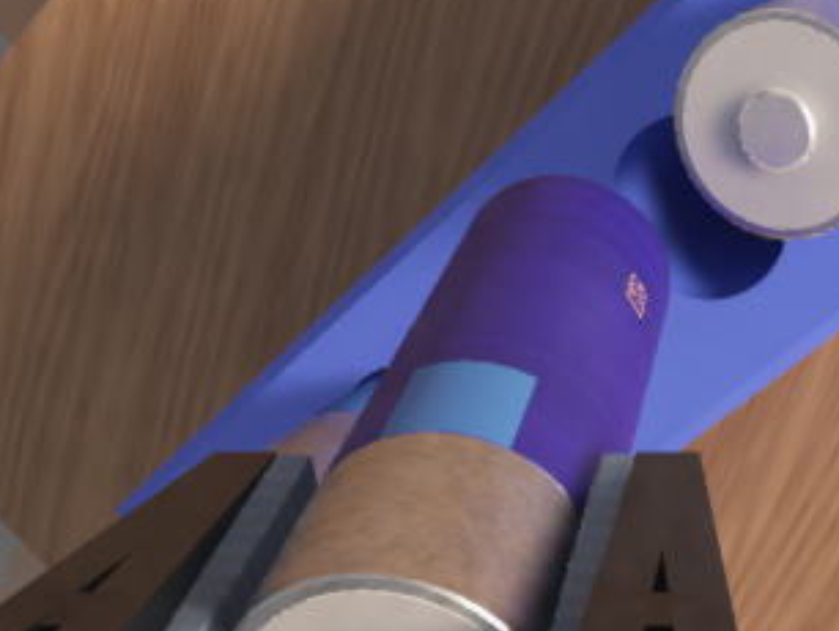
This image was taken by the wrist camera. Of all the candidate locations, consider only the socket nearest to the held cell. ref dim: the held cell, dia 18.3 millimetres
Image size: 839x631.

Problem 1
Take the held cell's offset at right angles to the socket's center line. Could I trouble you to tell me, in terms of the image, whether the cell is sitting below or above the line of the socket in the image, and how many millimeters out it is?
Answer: Above, 1.0 mm
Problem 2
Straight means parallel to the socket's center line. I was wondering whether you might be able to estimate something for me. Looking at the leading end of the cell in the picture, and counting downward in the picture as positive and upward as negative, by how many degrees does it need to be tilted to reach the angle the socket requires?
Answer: +5°
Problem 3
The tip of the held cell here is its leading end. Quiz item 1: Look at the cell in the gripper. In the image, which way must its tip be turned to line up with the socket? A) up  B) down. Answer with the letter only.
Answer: B
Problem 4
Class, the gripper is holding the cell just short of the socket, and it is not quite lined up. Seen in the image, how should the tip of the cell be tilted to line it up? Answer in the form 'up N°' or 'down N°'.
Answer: down 5°
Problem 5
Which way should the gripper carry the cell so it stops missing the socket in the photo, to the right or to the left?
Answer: It should carry it to the right.
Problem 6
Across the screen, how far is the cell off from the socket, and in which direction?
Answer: 2.1 mm to the left
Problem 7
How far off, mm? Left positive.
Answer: 2.1 mm
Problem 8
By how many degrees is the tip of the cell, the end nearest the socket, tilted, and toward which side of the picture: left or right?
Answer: 14° to the left
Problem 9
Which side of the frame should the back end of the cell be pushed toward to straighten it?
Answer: Left
